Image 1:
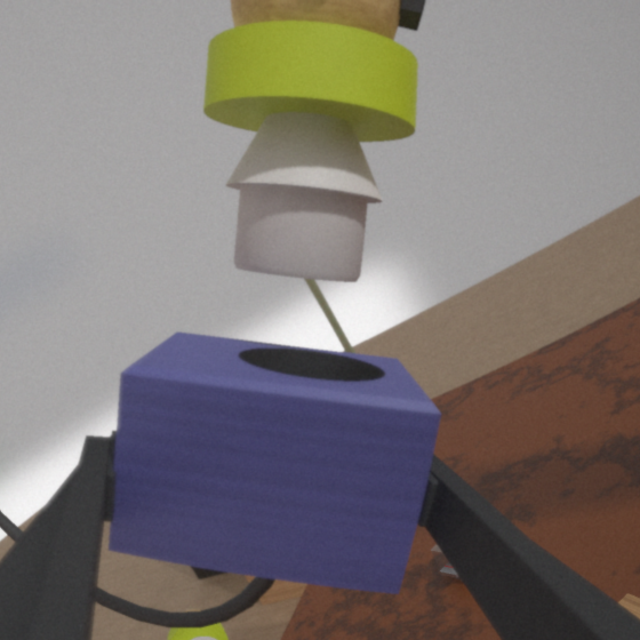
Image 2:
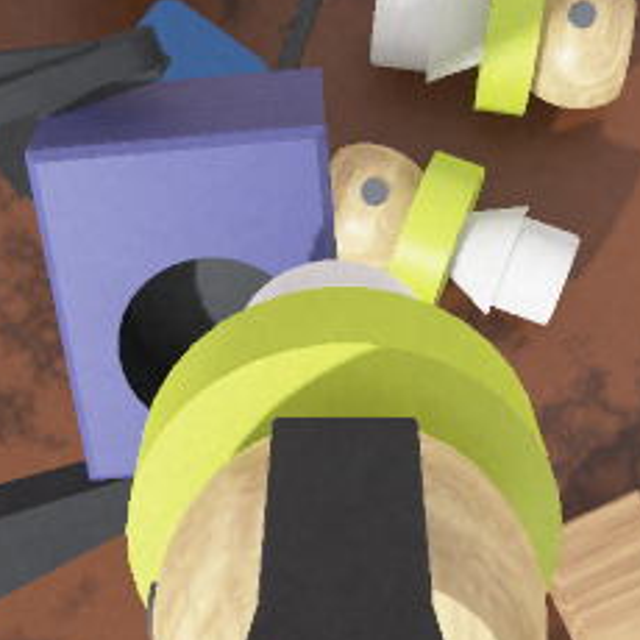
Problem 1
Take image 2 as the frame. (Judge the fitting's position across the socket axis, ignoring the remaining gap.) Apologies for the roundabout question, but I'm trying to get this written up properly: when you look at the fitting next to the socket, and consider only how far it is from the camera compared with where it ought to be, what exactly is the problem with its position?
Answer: It's too close to the camera
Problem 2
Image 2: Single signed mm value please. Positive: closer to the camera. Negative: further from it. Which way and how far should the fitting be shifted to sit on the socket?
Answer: -7.1
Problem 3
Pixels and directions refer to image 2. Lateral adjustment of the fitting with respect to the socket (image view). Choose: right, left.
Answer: Left
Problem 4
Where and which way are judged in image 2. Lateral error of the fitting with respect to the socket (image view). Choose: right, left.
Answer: Right
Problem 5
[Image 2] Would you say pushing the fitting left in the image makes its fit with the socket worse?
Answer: No
